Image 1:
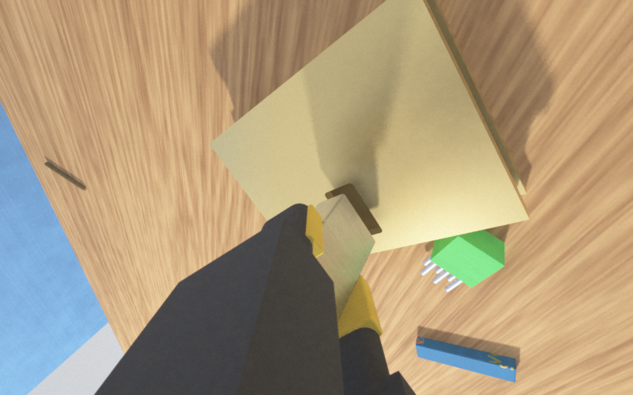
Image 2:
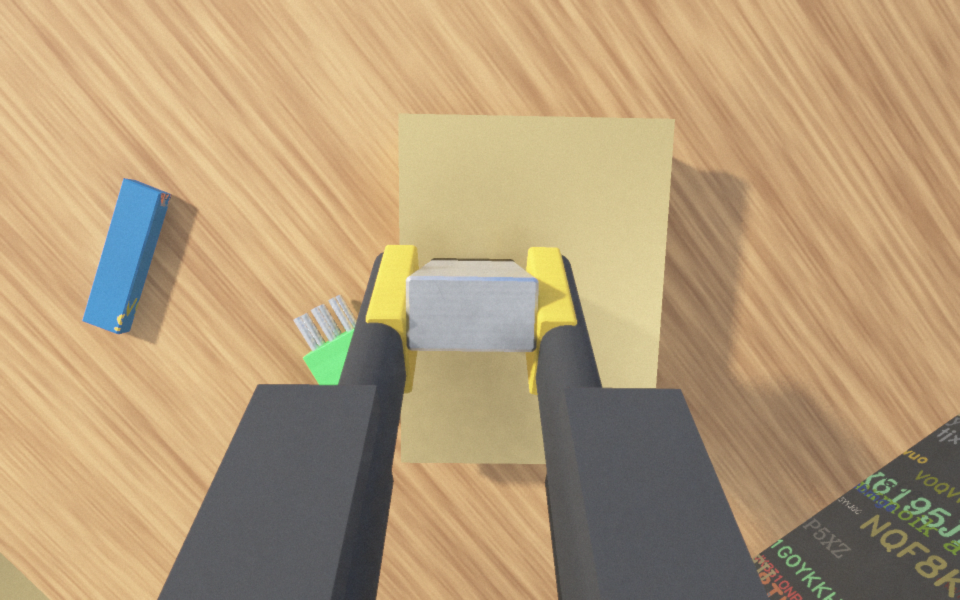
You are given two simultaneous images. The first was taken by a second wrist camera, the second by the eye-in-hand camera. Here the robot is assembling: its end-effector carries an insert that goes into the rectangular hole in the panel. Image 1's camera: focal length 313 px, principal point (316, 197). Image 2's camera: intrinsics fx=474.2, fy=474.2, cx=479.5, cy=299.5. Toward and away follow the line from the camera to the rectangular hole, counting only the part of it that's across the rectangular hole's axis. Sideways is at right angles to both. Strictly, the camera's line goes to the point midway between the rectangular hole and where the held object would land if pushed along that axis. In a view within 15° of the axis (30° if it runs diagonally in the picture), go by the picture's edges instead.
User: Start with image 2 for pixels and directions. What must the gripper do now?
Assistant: It's lined up and straight, so push it straight in.
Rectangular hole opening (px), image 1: (353, 212)
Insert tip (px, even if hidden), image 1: (347, 222)
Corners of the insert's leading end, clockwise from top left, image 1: (319, 203), (344, 194), (374, 240), (349, 247)
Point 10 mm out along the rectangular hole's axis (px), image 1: (346, 224)
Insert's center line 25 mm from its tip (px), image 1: (326, 255)
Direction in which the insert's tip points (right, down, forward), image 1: [0.44, -0.52, 0.73]
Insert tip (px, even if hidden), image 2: (472, 285)
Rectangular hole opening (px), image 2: (472, 283)
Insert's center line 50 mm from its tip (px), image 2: (472, 309)
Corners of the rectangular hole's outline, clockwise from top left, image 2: (429, 257), (515, 259), (514, 309), (429, 308)
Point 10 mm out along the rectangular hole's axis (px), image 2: (472, 286)
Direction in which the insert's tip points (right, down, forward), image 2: [-0.01, -0.14, 0.99]
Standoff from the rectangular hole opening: 8.1 mm
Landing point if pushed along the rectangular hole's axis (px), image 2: (472, 283)
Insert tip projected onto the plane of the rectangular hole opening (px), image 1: (352, 212)
